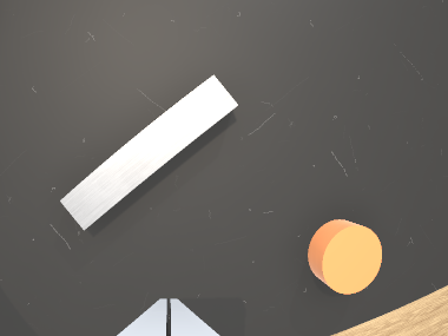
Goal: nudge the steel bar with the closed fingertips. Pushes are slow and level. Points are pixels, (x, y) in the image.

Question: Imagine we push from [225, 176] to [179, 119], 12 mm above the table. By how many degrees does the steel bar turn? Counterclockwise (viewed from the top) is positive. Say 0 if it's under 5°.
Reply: 18
